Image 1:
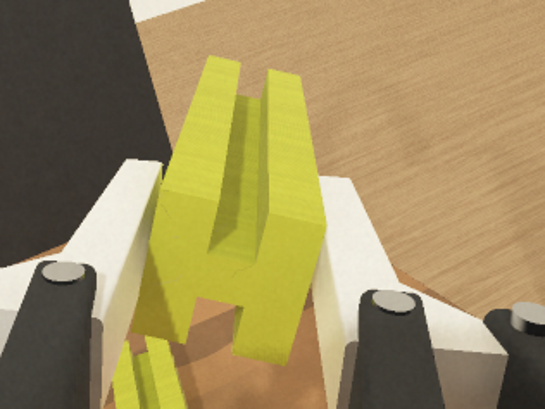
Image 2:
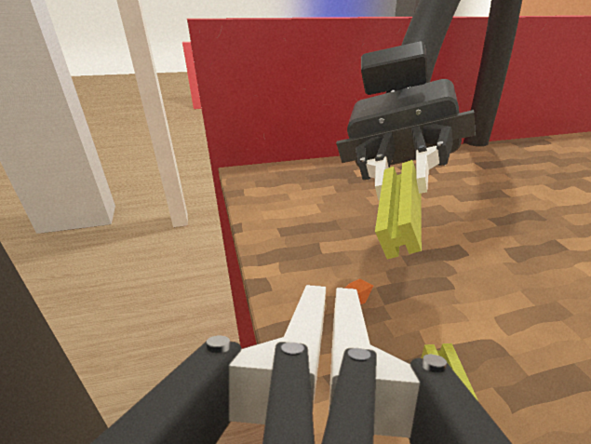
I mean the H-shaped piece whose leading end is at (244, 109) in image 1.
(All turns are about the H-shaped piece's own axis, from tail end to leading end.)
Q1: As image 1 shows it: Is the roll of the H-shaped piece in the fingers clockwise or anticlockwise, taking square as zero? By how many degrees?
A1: 8° clockwise
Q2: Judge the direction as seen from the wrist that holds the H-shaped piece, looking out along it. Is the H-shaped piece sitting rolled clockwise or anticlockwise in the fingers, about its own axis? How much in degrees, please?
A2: 8° clockwise
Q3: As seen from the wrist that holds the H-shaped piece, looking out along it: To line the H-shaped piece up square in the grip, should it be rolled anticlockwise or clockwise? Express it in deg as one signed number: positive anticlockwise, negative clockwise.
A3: 8
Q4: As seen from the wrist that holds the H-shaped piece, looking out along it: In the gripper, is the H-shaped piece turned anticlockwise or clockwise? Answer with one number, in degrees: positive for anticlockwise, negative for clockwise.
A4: -8
